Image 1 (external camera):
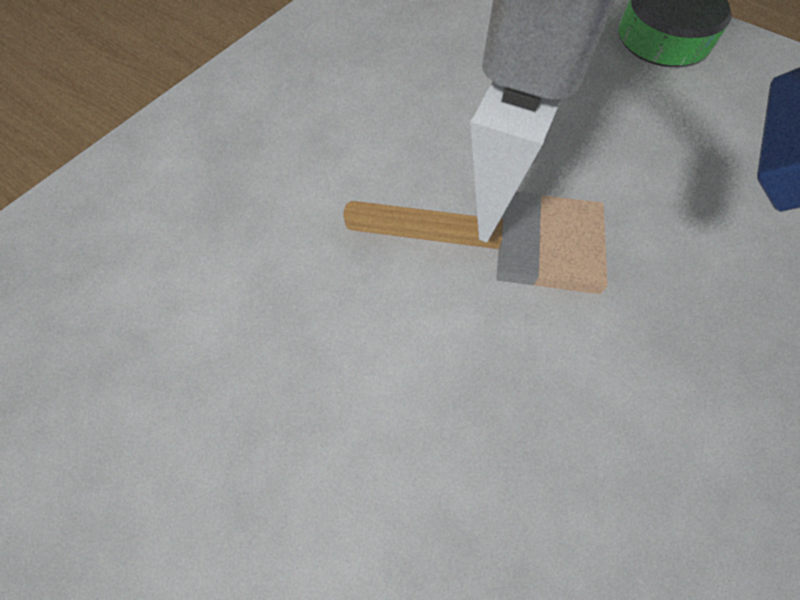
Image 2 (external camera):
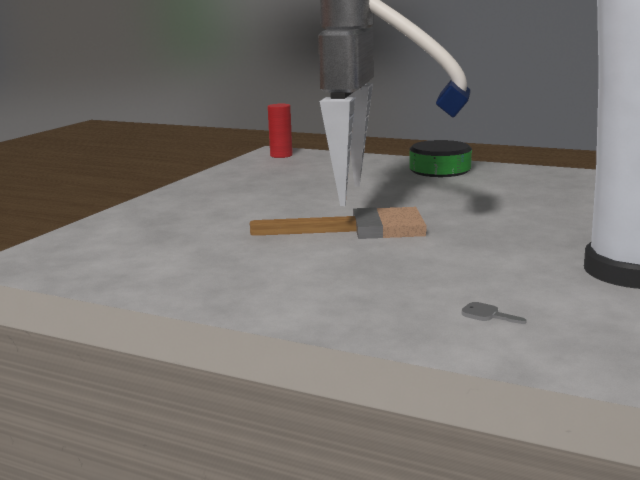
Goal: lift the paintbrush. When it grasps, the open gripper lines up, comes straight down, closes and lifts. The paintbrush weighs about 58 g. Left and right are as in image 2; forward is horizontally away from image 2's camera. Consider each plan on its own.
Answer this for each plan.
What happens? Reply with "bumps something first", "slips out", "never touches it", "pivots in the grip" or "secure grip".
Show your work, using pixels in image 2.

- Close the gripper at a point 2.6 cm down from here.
Open fingertips: (343, 229) and (357, 208)
Their height above the table: 0.8 cm
Way in: clear.
The fingers overlap it by 0.5 cm from their tips.
Width at the pads: 4.6 cm
Once gripped, the pads press on it about 15° from head-on.
Weight: about 58 g
Center of mass: (359, 223), 1.7 cm horizontally from the middle of where it's gripped
The pads can hold that.
Answer: secure grip

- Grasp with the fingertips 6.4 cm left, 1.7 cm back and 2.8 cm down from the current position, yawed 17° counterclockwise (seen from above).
Open fingertips: (290, 216) and (293, 237)
Their height above the table: 0.6 cm
Way in: clear.
The fingers overlap it by 0.6 cm from their tips.
Width at the pads: 1.7 cm
Once gripped, the pads press on it head-on.
Weight: about 58 g
Center of mass: (359, 223), 7.3 cm horizontally from the middle of where it's gripped
The pads can hold that.
Answer: secure grip

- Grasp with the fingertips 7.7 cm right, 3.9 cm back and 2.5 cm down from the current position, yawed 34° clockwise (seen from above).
Open fingertips: (402, 234) and (448, 218)
Their height above the table: 0.9 cm
Way in: clear.
The fingers overlap it by 0.3 cm from their tips.
They meet a corner or a slope.
That's too steep for friction to hold.
Answer: slips out
